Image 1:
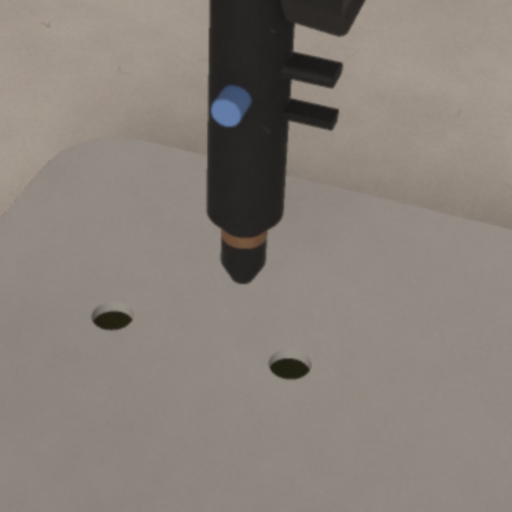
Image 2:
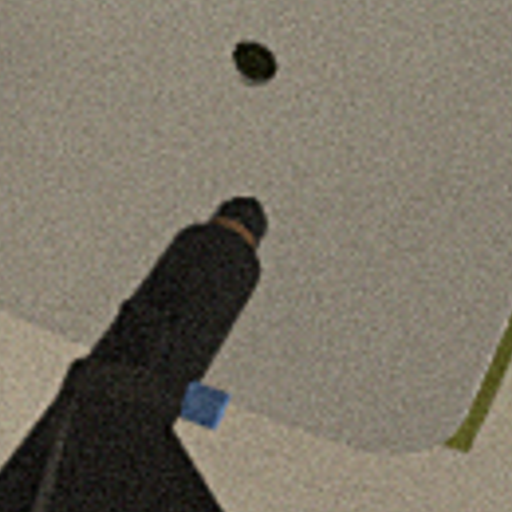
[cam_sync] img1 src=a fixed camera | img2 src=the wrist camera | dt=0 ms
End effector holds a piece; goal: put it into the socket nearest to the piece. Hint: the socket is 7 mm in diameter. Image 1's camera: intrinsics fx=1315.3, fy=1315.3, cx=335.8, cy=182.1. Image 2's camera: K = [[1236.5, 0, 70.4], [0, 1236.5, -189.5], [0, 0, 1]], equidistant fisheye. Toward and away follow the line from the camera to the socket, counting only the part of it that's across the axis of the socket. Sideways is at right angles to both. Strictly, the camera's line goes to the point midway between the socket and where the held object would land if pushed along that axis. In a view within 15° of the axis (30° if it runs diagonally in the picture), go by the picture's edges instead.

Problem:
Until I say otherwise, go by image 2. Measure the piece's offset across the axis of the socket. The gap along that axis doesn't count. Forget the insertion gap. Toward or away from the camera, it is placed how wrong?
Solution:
Too far away from the camera
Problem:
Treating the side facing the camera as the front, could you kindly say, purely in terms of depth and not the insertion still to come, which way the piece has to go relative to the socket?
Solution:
Toward the front
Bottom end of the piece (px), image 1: [242, 276]
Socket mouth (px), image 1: [289, 364]
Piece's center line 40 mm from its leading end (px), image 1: [251, 43]
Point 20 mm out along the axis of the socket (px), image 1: [296, 271]
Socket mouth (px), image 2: [252, 64]
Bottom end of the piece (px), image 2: [249, 207]
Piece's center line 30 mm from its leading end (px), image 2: [156, 352]
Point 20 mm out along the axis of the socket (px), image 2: [202, 129]
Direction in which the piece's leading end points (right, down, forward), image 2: [0.43, -0.23, 0.87]
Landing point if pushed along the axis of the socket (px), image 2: [304, 119]
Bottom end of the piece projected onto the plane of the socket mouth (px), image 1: [238, 392]
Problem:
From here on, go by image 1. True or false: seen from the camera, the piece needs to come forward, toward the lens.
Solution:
False
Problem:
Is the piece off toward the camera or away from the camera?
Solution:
toward the camera
